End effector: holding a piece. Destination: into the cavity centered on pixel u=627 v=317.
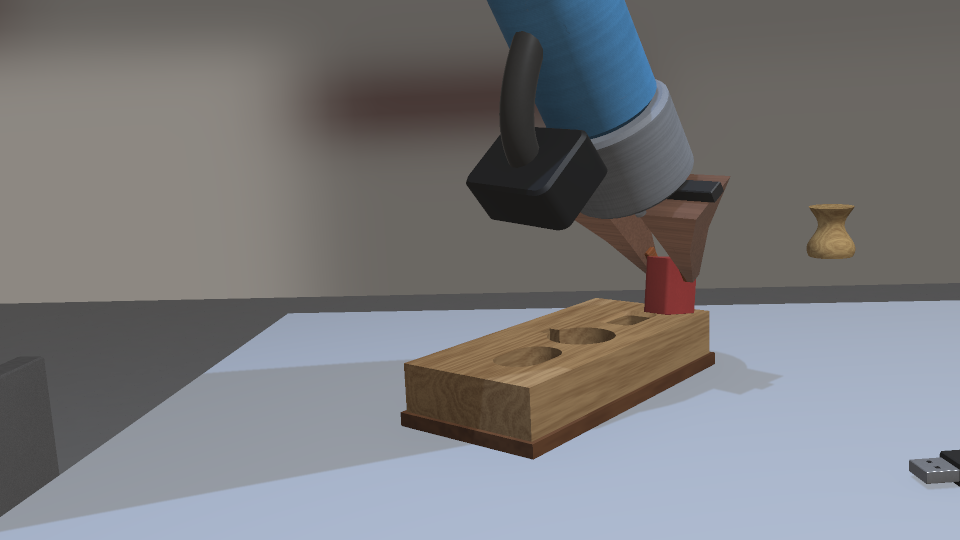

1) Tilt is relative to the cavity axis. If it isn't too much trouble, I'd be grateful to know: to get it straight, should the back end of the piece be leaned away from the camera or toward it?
Toward
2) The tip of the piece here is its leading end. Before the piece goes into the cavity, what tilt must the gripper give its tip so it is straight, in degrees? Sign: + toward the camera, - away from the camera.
-7.4°
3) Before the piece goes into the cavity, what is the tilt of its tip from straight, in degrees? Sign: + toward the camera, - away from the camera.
+7.4°
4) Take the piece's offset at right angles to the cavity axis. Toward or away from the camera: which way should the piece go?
Away from the camera
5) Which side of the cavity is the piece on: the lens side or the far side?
the lens side
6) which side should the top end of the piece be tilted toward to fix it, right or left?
left
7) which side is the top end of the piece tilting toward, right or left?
right
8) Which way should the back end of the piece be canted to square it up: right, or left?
It should be canted left.
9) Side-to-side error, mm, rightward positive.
20.4 mm
